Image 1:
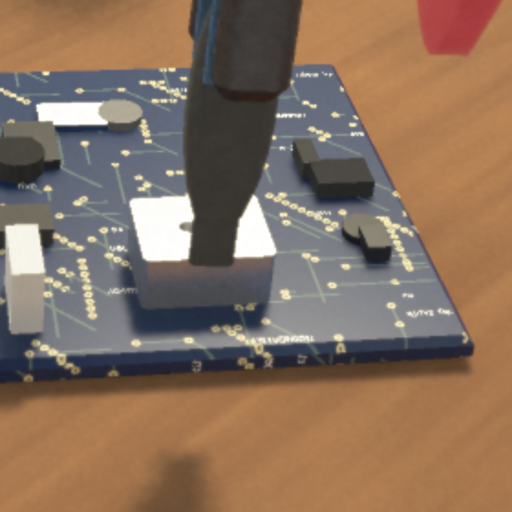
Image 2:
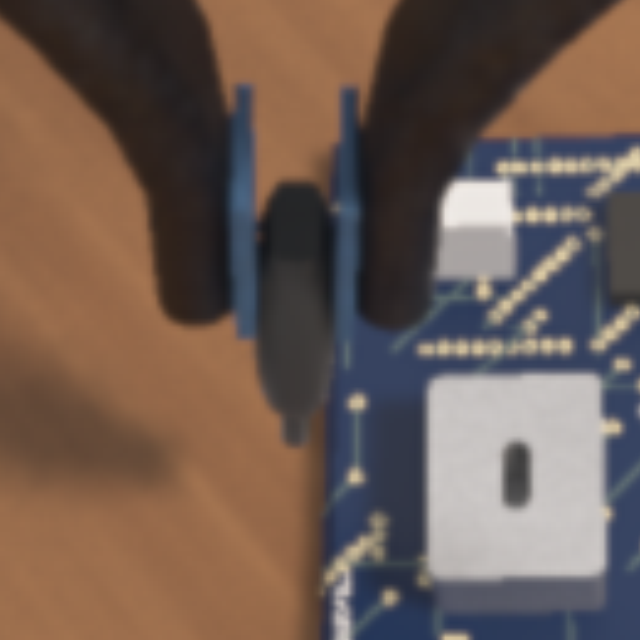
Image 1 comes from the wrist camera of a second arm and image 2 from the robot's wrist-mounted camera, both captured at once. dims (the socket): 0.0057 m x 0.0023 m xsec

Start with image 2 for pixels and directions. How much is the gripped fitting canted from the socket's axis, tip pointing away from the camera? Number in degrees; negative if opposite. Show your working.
If it were straight, the gripped fitting would be seen about 26° from end-on
It's seen about 22° from end-on
Its tail end leans 26 - 22 = 4° closer to the camera, so its tip points farther from the camera
=> +4
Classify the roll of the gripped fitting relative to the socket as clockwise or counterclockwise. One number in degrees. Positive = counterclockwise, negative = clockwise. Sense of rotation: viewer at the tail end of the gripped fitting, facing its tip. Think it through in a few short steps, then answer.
Across its tip, its midline runs from (281, 414) to (309, 414)
Matched to the socket, that would run from (281, 414) to (309, 414)
So it's rolled about 0°
=> 0
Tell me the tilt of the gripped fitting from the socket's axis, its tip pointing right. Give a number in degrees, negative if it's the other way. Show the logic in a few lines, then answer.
Tip at (295, 414)
30 mm back along its center line: (295, 242)
If it were straight, that would be at (244, 217)
The difference has a component of 46.6 px right
At about 15.53 px/mm, that's 46.6 / 15.53 = 3.0 mm
Its tail end leans asin(3.0 / 30) = 6° that way, so its tip points left
=> -6
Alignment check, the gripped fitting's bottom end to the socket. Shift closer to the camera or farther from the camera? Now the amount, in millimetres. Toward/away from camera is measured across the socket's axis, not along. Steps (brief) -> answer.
Image 2: tip at (295, 414), socket at (516, 474)
Image 1: tip at (210, 262), socket at (201, 226)
Let g be the gap along the axis, d the offset away from image 2's camera, and s the offset to the right in image 2
s ≈ -15.5 mm
In image 2 it looks 5.9 mm out along the axis: 0.4 g + 0.91 d + 0.09 s = 5.9
In image 1 it looks -4.0 mm out along the axis: 0.82 g - 0.23 d + 0.53 s = -4.0
Solving: g = 6.6 mm, d = 5.1 mm
=> Closer, 5.1 mm
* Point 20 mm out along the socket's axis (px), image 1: (213, 90)
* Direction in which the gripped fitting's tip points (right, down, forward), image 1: [-0.10, 0.92, 0.37]
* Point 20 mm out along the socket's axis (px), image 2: (505, 357)
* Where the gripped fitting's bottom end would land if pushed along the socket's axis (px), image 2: (304, 451)
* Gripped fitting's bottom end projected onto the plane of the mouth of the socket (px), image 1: (206, 307)
